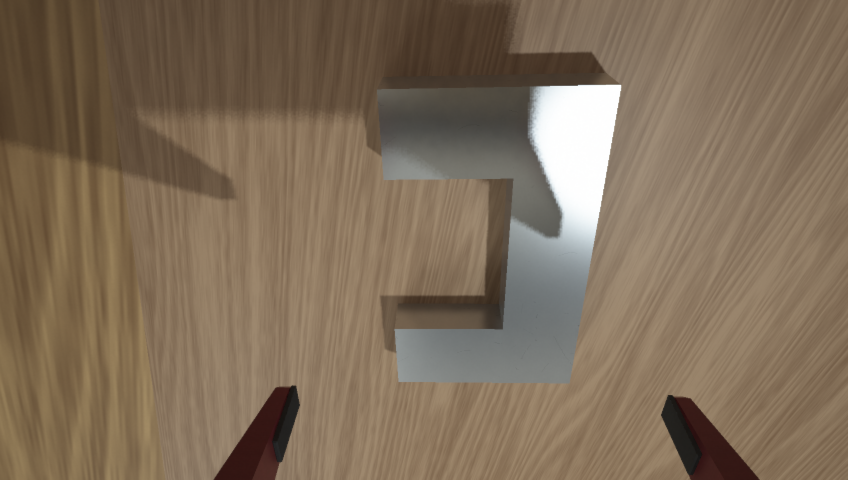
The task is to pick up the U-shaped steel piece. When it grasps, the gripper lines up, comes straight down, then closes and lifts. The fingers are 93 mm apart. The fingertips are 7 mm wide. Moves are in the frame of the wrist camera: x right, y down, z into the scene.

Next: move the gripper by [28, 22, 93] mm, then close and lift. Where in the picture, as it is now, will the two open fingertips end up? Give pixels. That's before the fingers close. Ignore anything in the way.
[413, 380] and [625, 385]

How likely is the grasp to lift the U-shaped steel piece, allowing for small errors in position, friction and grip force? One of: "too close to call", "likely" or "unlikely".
unlikely

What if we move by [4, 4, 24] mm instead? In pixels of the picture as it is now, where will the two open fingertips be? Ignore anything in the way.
[330, 382] and [637, 389]
